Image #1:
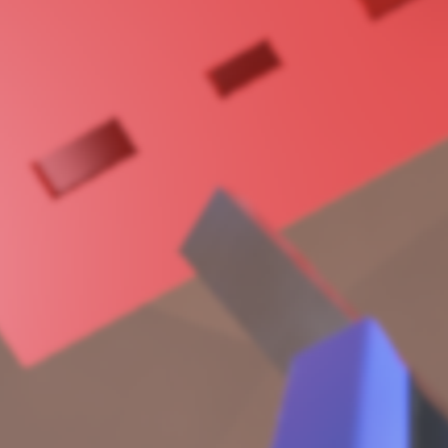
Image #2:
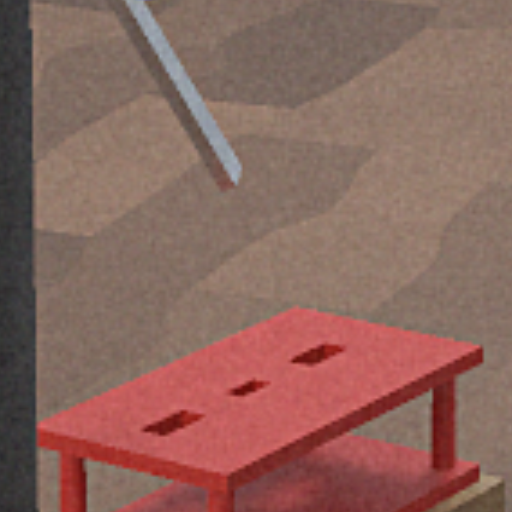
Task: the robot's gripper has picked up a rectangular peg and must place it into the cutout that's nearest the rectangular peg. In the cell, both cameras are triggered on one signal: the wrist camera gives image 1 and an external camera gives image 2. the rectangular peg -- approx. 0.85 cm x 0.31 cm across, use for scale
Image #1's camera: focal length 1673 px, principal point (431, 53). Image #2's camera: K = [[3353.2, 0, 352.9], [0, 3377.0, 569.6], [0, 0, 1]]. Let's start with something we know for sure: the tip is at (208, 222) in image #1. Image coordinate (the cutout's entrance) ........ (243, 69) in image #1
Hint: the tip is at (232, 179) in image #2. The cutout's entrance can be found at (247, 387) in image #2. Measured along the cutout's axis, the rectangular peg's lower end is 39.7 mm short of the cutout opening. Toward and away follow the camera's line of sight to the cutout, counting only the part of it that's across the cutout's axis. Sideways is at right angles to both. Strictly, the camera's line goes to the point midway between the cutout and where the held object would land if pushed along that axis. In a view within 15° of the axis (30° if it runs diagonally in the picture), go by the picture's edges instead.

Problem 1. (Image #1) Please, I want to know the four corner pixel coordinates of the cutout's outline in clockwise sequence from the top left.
(202, 73), (266, 37), (283, 65), (219, 101)

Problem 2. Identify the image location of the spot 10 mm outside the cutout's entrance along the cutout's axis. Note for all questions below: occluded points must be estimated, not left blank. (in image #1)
(234, 90)

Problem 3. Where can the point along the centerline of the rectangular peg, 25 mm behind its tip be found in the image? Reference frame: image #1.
(307, 329)

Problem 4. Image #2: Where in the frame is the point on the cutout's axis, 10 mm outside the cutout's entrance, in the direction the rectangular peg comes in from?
(247, 338)

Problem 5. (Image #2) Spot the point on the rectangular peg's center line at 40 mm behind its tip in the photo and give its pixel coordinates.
(126, 2)

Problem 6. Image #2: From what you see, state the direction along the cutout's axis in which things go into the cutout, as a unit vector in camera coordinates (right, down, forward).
[-0.01, 0.93, 0.38]

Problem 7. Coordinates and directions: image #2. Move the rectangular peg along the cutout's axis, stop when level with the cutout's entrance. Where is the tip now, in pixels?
(233, 378)

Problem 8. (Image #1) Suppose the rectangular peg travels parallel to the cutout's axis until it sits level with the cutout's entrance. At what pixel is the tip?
(245, 117)

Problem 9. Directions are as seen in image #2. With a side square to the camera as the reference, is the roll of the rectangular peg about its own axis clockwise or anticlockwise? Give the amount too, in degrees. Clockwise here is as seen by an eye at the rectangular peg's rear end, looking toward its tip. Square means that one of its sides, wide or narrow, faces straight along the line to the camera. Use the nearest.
Can't tell exactly from this view: somewhere between 45 deg clockwise and 7 deg clockwise. A closer look or another angle would help.

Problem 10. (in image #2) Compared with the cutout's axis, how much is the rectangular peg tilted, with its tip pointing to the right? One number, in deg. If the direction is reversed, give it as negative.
29

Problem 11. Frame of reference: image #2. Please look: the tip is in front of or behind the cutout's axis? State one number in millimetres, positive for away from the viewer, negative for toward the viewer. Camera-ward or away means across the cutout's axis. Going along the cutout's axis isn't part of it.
5.8

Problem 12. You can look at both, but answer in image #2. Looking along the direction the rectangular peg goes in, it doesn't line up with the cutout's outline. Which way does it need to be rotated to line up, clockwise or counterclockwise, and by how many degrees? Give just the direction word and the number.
clockwise 25

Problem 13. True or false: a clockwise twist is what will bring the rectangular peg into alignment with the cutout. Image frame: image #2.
True

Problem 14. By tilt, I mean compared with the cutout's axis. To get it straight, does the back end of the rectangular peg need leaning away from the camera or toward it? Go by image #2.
Away from the camera

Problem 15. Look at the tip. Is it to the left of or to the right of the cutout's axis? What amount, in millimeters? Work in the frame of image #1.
right, 2.4 mm

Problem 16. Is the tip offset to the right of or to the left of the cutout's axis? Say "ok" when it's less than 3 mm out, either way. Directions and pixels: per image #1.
ok
